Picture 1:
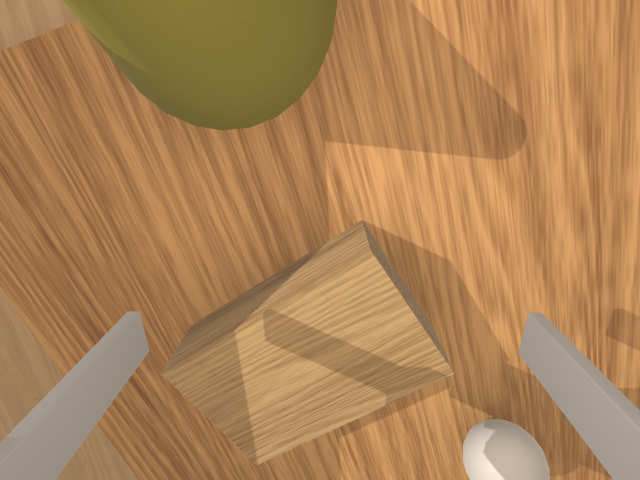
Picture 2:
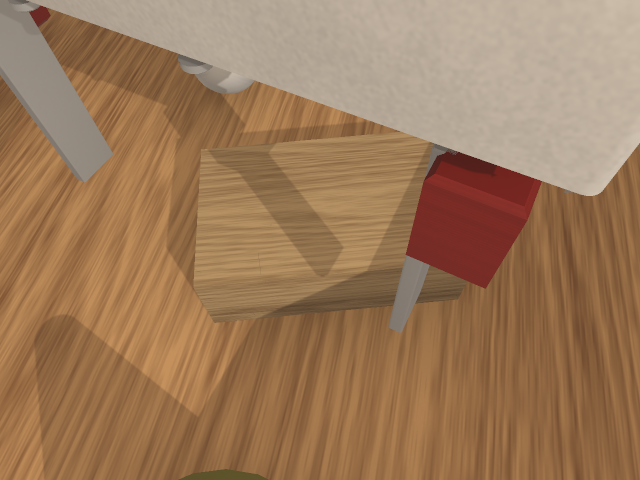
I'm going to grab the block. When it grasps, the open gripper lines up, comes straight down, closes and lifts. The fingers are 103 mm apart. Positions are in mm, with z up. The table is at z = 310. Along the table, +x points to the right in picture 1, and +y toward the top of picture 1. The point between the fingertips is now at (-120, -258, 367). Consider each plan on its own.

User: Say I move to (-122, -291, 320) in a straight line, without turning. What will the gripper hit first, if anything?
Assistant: The block

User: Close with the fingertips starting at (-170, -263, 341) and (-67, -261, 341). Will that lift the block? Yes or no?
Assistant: No

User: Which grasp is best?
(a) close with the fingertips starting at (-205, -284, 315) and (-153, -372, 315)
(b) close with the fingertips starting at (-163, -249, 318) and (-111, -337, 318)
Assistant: (b)

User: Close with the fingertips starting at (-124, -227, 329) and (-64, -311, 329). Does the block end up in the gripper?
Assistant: Yes.

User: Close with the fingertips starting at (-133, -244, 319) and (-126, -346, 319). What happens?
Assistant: It's held firmly, and lifts cleanly.

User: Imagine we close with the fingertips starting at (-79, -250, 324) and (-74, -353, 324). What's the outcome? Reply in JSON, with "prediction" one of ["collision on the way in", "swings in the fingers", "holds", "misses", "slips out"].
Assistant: {"prediction": "slips out"}

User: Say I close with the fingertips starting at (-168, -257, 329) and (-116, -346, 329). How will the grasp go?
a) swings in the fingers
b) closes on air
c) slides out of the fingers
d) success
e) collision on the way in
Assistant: d

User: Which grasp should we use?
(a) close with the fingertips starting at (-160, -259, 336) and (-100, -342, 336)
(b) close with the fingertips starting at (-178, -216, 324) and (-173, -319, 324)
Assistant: (a)

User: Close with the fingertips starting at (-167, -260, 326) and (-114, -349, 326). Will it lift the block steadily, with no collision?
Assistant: Yes
